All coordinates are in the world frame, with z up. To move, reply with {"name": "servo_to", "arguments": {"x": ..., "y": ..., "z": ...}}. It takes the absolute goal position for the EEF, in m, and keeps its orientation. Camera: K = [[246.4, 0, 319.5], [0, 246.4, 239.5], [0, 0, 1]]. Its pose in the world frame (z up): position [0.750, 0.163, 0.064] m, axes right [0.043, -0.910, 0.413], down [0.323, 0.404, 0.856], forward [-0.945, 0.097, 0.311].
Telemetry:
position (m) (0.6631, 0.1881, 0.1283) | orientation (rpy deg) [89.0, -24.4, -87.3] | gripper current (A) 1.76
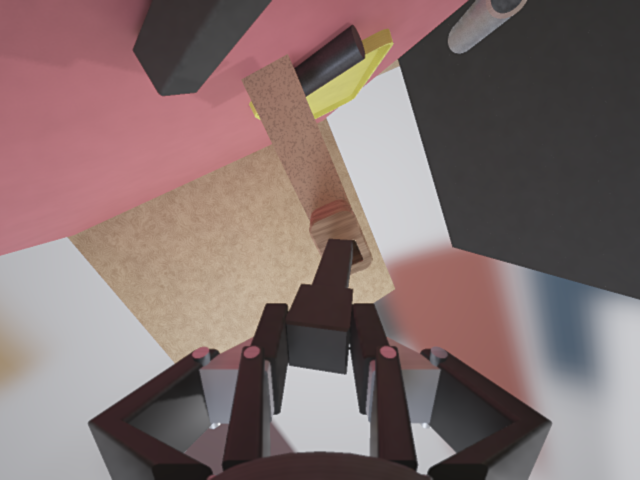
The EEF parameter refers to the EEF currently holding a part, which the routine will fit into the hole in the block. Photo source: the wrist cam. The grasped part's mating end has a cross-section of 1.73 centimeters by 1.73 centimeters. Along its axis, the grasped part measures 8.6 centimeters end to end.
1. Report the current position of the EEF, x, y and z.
(0.6631, 0.1881, 0.1283)

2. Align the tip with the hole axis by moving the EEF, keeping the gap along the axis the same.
{"name": "servo_to", "arguments": {"x": 0.6632, "y": 0.1845, "z": 0.1352}}

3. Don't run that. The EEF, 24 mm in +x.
{"name": "servo_to", "arguments": {"x": 0.6871, "y": 0.1881, "z": 0.1283}}
